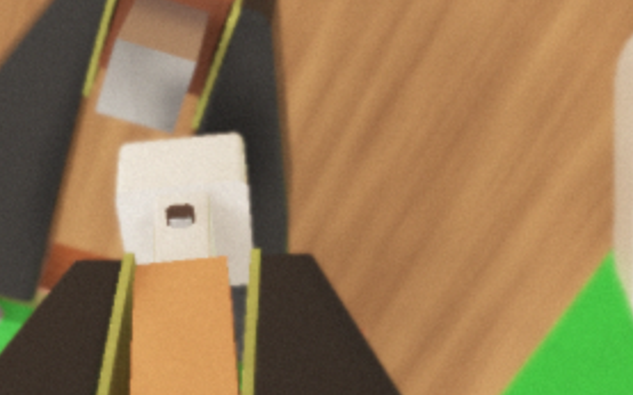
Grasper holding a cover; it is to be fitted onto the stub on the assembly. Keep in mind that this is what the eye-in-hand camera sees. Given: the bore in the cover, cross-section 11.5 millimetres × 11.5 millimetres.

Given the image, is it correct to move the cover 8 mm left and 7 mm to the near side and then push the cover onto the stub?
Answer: No. Swing the cover's rear end 7 degrees left and 3 degrees to the near side, pivoting on its leading end. Turn it 22 degrees clockwise, as seen from its rear end. Then make that move, and slide it straight on.
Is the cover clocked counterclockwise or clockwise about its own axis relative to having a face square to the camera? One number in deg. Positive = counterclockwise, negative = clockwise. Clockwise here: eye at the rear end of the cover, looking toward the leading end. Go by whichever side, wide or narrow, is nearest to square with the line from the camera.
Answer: 5
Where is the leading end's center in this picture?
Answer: [186, 188]
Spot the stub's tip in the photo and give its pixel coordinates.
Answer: [144, 87]
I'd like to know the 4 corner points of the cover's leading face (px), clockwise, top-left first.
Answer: [119, 143], [241, 131], [249, 231], [135, 242]
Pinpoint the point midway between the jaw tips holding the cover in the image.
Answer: [200, 303]
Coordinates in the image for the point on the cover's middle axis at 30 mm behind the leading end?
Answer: [190, 356]
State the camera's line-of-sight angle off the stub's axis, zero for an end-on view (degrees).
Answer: 24 degrees
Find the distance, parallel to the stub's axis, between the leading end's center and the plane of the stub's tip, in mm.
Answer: 10 mm
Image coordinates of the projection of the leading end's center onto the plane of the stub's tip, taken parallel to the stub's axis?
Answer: [193, 151]
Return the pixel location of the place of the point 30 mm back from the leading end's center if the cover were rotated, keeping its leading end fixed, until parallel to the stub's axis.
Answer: [159, 339]
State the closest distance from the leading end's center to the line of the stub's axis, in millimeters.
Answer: 11 mm
